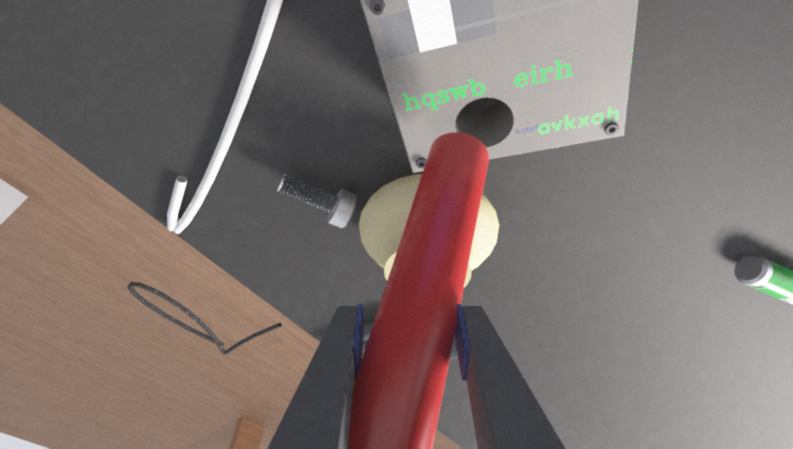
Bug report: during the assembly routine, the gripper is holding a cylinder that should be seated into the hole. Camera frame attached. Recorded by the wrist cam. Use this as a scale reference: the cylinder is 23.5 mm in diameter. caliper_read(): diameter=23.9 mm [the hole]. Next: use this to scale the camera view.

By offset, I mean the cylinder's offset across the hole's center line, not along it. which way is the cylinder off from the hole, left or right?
left
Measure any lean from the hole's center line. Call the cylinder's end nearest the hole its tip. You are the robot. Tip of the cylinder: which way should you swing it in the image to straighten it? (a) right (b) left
b
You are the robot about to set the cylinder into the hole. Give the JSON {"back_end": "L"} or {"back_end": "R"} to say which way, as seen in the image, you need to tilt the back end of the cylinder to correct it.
{"back_end": "R"}
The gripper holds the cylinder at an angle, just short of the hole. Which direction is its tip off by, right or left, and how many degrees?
Right, 13 degrees
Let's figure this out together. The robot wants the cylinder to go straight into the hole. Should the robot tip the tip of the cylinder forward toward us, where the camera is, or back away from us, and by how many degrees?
Back away from us, 4 degrees.
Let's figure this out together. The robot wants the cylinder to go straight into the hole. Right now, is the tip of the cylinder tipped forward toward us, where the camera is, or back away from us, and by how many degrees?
Forward toward us, 4 degrees.
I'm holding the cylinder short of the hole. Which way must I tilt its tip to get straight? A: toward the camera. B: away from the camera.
B
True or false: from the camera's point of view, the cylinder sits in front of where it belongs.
False
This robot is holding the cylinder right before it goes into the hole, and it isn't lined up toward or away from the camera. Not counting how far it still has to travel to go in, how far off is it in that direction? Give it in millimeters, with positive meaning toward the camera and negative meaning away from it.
-3 mm
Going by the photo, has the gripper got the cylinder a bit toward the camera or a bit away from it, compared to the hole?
A bit away from the camera, 3 mm.
